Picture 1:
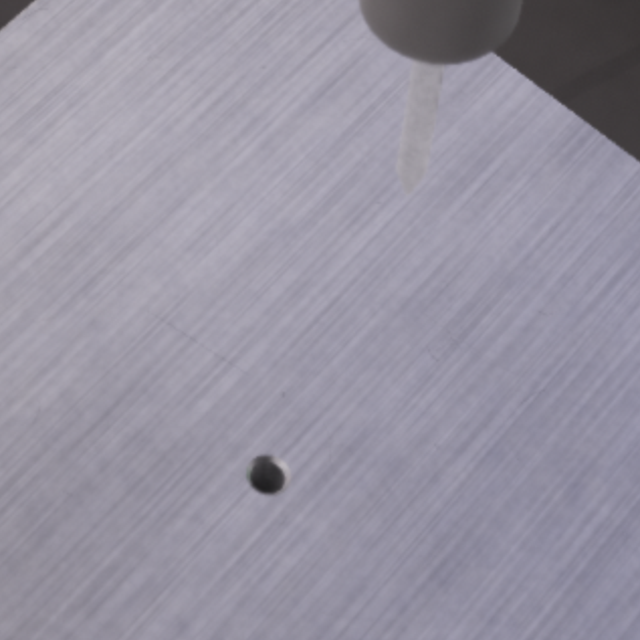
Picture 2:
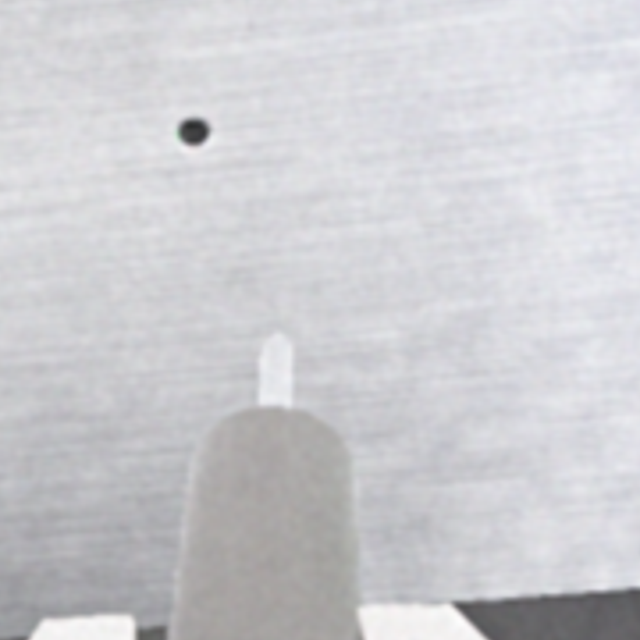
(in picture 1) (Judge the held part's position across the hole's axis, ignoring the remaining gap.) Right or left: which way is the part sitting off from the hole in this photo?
right
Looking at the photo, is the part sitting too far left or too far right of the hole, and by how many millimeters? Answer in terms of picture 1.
Too far right, 1.5 mm
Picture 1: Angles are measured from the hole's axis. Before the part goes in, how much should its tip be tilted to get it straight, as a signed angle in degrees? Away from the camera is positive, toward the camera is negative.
-3.6°
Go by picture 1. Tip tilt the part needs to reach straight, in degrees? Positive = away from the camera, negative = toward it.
-3.6°
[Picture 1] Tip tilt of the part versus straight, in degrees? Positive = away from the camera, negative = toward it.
+3.6°
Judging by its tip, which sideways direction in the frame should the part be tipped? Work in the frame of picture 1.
Left
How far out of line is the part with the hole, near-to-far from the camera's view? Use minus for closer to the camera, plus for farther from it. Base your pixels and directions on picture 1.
+4.1 mm
